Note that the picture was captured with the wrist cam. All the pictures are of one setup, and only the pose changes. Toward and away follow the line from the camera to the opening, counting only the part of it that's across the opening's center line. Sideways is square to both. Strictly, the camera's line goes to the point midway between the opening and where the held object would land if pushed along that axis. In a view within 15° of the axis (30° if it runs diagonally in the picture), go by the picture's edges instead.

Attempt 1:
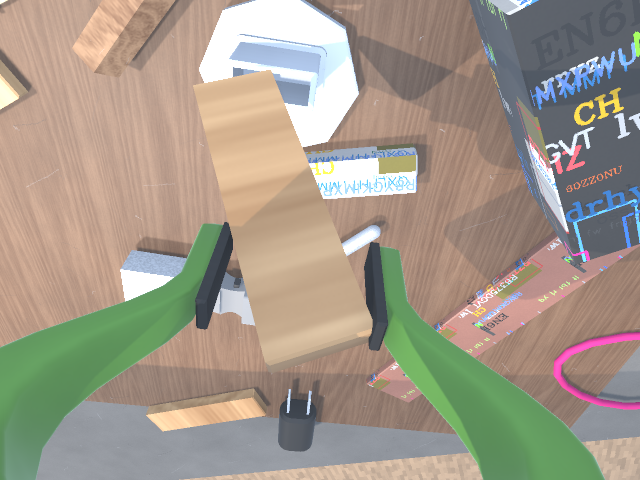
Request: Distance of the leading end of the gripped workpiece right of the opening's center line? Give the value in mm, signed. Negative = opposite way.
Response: -9.8
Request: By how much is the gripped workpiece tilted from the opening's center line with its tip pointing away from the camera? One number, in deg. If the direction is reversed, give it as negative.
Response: -8.0
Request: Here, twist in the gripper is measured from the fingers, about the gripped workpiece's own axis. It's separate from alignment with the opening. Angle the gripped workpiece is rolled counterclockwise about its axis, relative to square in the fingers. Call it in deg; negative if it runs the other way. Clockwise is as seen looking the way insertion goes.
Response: 6.9
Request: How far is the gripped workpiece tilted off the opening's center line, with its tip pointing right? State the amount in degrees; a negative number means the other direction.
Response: -27.9
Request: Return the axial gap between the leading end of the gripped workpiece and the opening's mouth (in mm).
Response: 12.2

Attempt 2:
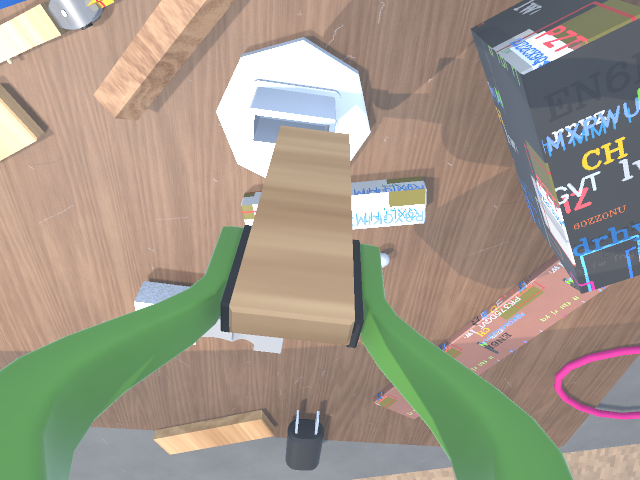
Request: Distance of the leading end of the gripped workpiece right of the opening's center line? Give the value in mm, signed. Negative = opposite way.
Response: 7.5
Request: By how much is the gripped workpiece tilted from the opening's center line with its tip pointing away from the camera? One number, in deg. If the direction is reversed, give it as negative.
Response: 0.5
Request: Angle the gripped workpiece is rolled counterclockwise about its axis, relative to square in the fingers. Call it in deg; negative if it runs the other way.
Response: 1.2
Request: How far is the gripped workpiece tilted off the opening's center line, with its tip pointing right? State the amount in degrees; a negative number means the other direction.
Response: 1.9
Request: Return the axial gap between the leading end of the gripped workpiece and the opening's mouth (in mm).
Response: 1.6

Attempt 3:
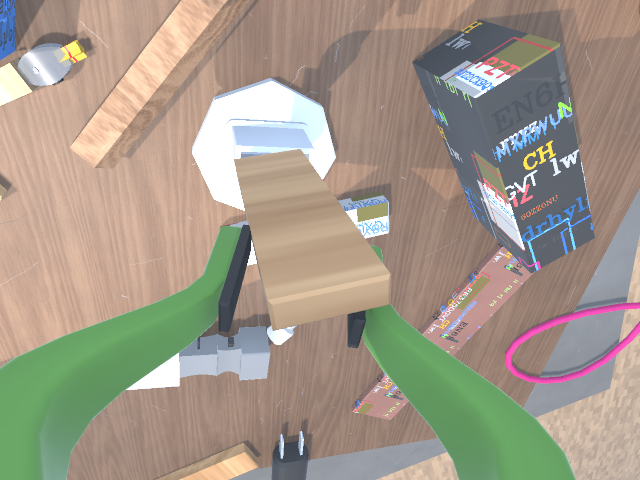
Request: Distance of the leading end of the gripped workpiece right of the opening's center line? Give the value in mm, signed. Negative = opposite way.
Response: -1.9
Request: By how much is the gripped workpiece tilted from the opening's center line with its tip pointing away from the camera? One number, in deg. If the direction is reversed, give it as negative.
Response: 5.8
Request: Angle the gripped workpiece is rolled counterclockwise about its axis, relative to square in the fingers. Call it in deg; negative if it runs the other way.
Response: 13.6
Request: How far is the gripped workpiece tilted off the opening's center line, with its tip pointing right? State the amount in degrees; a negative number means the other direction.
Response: -2.4
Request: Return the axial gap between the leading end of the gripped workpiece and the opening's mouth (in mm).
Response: 8.2

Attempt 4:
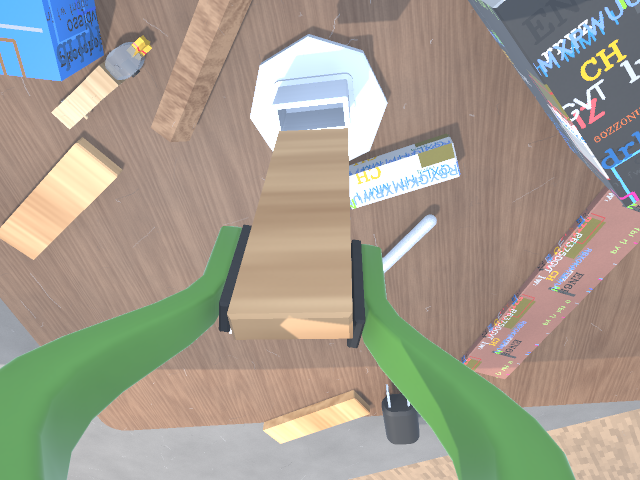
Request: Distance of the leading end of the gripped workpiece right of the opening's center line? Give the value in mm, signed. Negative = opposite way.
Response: 1.9
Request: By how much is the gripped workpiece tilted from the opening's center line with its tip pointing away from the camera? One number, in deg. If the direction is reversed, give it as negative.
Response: 0.0
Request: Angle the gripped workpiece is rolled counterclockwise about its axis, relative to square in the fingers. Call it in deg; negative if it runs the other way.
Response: 11.6
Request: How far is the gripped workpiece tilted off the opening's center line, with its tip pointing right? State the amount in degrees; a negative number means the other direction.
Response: 0.0
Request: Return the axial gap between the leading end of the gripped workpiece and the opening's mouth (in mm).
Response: 23.5
